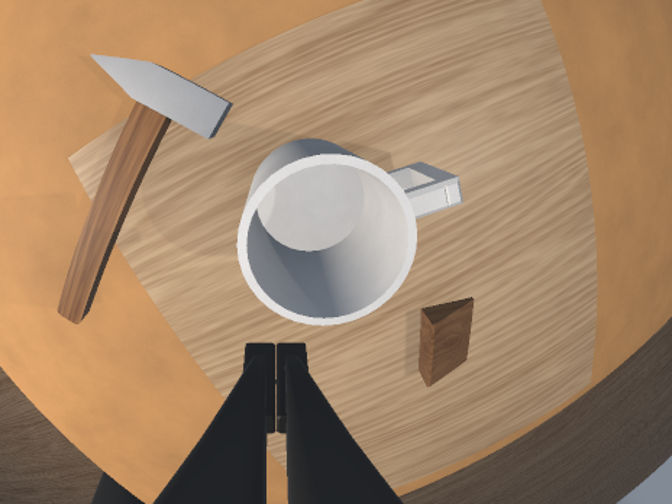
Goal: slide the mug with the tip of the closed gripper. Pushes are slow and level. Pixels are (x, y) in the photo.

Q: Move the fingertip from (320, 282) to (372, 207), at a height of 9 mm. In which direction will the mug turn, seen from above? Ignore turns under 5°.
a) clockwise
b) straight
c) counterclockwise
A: c

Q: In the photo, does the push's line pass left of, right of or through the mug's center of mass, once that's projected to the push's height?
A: Right of it

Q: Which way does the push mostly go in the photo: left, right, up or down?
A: up
